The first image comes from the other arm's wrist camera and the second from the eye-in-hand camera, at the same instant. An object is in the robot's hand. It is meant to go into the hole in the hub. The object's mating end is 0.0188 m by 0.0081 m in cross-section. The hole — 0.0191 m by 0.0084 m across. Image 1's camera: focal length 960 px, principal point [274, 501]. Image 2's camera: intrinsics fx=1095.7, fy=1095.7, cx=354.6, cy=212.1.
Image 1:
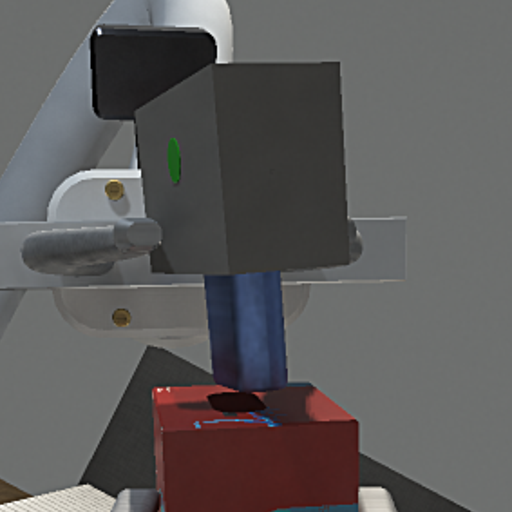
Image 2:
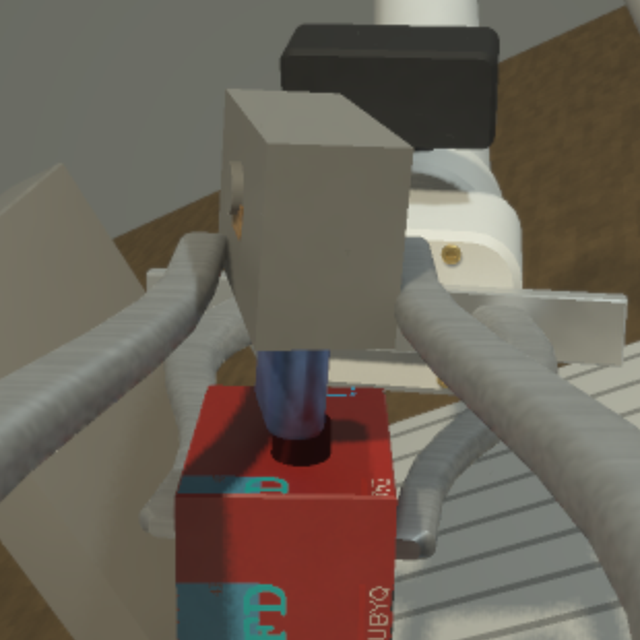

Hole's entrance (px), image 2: [302, 436]
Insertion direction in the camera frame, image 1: [0.01, 0.96, 0.28]
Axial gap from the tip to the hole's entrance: 3.0 mm
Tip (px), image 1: [249, 384]
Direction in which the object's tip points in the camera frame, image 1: [0.07, 0.96, 0.26]
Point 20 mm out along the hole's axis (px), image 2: [303, 302]
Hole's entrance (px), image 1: [235, 401]
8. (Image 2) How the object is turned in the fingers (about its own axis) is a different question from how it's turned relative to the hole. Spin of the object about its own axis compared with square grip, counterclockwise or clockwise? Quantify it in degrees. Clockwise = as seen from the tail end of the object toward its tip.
Counterclockwise, 12.5°
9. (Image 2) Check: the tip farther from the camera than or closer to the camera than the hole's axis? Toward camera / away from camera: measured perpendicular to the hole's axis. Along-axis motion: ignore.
Farther
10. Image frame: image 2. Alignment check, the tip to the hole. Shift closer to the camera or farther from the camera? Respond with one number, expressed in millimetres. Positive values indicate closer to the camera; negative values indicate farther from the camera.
1.9
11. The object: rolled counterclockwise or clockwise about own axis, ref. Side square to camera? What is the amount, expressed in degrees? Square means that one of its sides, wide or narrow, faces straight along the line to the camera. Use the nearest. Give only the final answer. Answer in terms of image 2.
Counterclockwise, 11.7°
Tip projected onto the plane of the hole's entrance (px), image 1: [250, 403]
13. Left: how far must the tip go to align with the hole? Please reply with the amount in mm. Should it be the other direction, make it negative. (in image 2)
-2.0
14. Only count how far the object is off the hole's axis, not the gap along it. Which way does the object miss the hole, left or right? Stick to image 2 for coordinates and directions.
left
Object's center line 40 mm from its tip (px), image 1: [227, 112]
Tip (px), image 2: [288, 411]
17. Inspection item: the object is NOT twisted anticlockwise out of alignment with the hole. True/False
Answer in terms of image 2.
False
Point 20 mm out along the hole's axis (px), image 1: [232, 273]
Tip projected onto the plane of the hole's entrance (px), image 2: [288, 430]
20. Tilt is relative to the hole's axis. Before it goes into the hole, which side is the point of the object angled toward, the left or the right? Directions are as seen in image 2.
It's angled toward the left.
